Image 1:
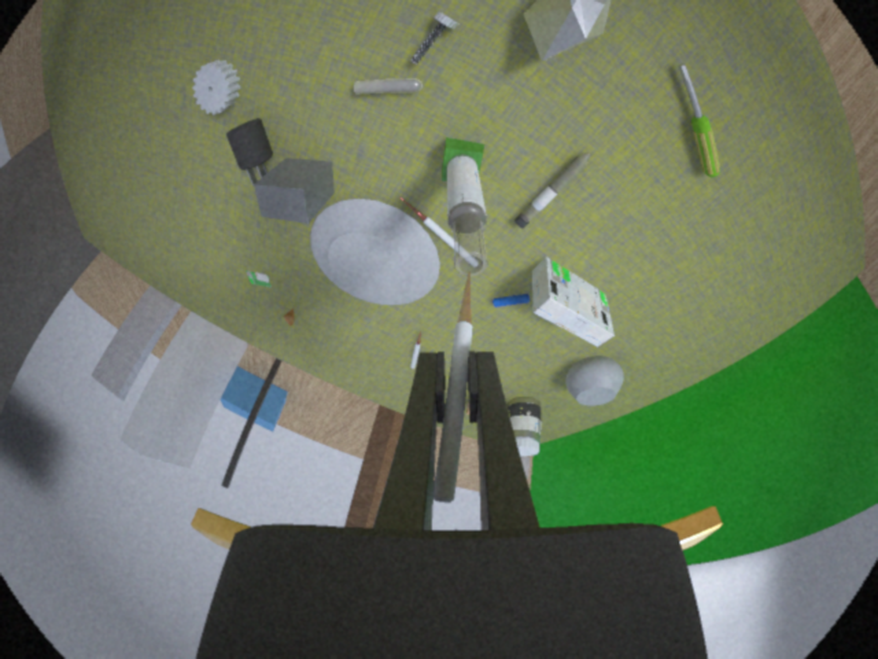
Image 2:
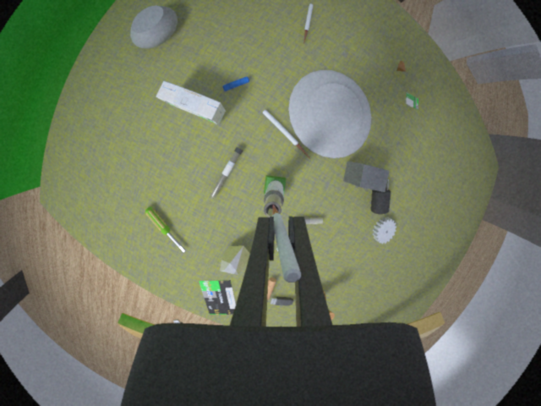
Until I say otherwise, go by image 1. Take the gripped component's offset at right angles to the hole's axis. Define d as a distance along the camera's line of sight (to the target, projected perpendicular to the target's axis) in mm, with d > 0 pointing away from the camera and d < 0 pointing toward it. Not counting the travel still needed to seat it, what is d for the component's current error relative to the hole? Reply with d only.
4

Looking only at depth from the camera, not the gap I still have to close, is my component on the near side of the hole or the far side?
It's on the far side.

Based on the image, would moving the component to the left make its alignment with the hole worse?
Yes

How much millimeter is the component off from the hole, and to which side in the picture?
1 mm to the left

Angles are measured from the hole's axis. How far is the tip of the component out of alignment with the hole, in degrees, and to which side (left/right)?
6.2 degrees, right

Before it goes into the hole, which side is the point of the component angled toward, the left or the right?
It's angled toward the right.
